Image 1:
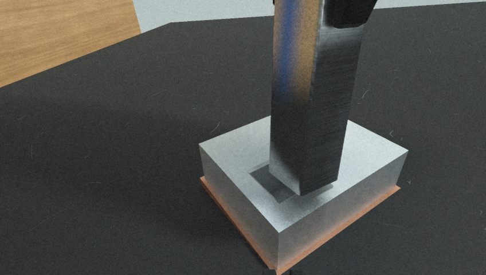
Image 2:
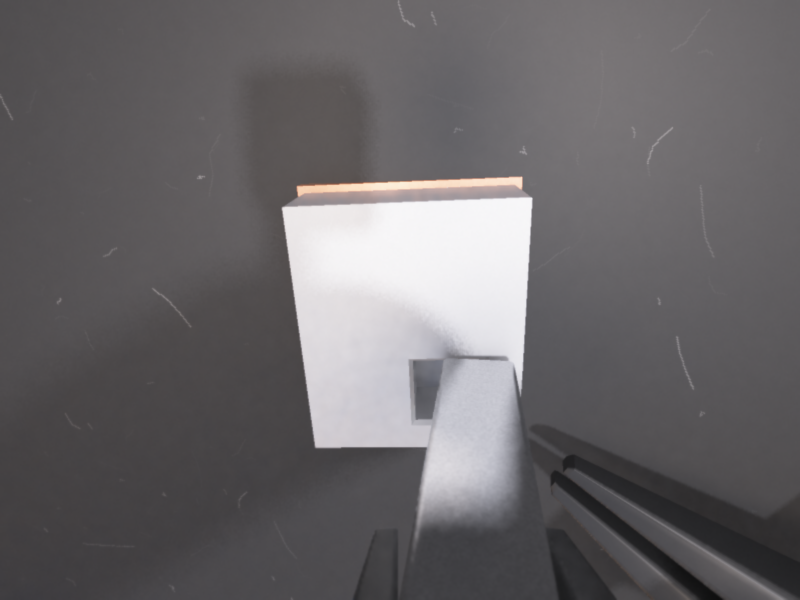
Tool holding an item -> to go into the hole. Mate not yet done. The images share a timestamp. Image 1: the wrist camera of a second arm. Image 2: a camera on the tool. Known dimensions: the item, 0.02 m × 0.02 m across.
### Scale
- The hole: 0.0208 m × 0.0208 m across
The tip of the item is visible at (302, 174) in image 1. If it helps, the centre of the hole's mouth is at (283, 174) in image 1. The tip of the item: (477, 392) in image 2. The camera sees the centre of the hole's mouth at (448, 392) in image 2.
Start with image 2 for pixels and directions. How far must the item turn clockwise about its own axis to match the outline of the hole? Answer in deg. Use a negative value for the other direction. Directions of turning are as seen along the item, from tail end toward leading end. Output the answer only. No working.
-1

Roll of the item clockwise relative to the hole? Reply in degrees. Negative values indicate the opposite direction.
1

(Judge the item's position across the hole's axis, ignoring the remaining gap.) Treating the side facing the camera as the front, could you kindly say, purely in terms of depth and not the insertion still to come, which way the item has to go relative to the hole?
Toward the back

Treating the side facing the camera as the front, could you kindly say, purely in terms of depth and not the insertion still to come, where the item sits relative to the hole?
In front of it

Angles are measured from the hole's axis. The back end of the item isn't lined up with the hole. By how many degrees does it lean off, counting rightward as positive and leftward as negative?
-5°

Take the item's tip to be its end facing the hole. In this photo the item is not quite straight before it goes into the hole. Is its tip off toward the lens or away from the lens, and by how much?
Away from the lens, 7°

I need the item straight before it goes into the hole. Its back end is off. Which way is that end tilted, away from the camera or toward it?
Toward the camera.

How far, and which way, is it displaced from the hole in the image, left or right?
8 mm right

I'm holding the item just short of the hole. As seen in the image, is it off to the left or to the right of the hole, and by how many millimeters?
To the right, 8 mm

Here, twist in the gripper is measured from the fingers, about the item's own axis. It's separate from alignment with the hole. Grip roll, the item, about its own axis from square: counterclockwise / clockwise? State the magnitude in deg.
counterclockwise, 1 deg
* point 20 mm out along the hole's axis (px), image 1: (285, 136)
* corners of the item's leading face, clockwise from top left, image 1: (267, 170), (303, 157), (339, 179), (300, 197)
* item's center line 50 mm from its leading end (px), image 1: (315, 44)
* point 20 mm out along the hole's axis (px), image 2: (452, 435)
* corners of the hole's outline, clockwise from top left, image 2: (412, 362), (484, 361), (483, 421), (415, 422)
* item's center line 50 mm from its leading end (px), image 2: (477, 514)
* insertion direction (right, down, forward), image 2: [0.05, -0.37, 0.93]
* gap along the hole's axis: 4 mm
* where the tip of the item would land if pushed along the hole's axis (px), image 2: (476, 384)
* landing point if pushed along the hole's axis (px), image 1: (301, 182)
